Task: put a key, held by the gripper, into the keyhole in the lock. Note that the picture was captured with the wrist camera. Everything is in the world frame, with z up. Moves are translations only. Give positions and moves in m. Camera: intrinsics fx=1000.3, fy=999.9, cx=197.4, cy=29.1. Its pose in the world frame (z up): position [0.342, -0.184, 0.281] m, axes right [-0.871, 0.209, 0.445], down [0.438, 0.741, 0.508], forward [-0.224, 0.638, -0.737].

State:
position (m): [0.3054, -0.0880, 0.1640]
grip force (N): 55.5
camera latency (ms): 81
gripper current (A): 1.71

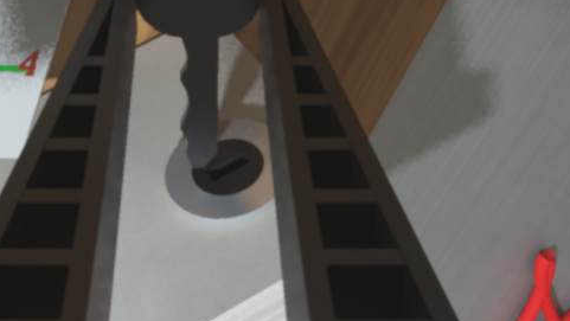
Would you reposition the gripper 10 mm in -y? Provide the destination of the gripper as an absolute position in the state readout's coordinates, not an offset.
[0.3054, -0.0980, 0.1640]
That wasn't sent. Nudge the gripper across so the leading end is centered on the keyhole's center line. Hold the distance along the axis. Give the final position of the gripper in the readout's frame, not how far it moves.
[0.3012, -0.0880, 0.1658]
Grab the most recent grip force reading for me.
55.5 N
